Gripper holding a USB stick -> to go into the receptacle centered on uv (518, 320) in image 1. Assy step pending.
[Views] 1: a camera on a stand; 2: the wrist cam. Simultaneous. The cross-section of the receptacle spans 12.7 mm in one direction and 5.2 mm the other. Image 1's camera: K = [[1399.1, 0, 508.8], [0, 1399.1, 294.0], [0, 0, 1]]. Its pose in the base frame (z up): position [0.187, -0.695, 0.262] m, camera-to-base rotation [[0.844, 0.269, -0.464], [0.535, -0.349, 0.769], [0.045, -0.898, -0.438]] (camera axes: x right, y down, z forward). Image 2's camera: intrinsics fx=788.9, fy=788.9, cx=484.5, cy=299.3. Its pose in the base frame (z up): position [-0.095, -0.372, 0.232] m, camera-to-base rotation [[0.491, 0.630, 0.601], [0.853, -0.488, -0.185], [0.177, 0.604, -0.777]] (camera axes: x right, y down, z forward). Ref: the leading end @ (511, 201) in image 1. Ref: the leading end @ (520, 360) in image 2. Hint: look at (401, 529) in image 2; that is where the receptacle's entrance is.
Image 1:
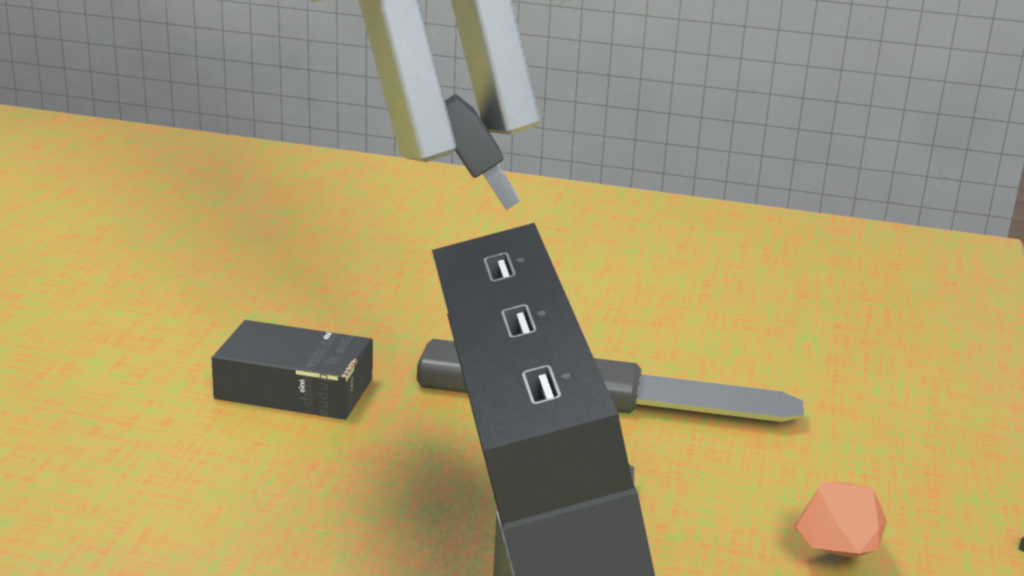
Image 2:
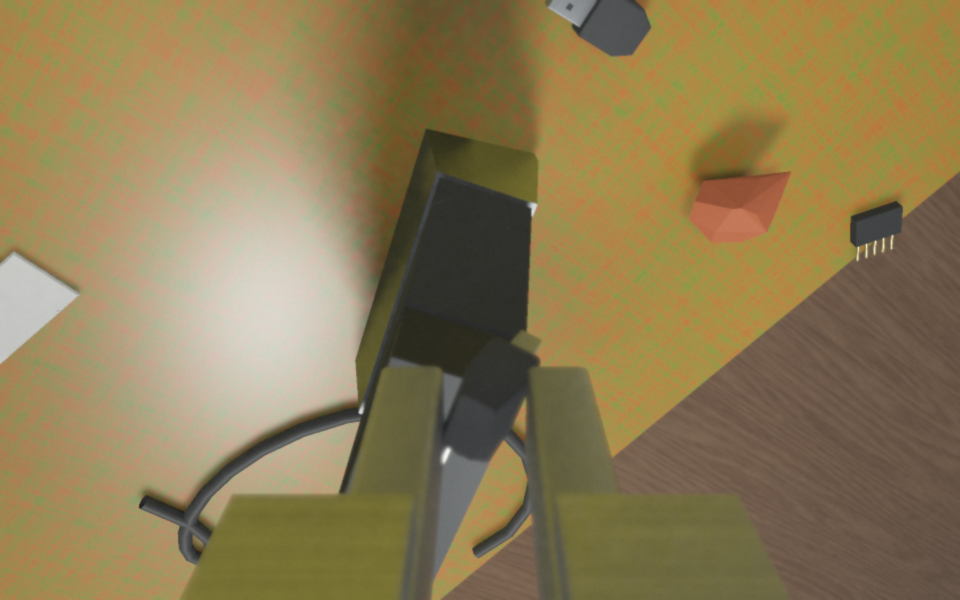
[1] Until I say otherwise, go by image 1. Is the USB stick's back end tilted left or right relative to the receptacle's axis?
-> Left
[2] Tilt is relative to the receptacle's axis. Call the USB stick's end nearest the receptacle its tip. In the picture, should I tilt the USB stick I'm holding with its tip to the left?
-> Yes
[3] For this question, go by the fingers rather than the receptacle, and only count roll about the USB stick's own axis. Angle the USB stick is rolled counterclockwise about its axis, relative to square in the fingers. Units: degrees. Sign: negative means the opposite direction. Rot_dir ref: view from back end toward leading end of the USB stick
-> -21.2
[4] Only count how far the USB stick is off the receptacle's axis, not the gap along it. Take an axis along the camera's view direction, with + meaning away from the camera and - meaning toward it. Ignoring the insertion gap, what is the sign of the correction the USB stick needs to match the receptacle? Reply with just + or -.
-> -
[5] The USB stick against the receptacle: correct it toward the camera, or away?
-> toward the camera
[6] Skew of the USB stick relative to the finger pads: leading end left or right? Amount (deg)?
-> 18.0 degrees right
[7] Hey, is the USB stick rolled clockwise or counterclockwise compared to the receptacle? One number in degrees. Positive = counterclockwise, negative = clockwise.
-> 0.4
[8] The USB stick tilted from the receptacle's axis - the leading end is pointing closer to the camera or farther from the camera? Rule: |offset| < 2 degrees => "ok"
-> Closer
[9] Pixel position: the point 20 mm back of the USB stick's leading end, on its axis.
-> (470, 138)
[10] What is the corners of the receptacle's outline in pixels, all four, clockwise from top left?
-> (503, 311), (525, 305), (534, 330), (512, 336)
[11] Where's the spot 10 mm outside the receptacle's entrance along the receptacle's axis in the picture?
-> (509, 282)
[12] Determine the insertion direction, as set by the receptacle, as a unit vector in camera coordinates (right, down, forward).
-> [0.21, 0.86, 0.46]
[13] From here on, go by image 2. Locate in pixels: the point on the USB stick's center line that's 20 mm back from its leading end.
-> (489, 400)
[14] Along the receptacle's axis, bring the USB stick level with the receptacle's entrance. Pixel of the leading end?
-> (521, 351)
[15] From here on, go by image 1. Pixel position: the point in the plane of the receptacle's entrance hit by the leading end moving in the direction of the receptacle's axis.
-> (513, 210)
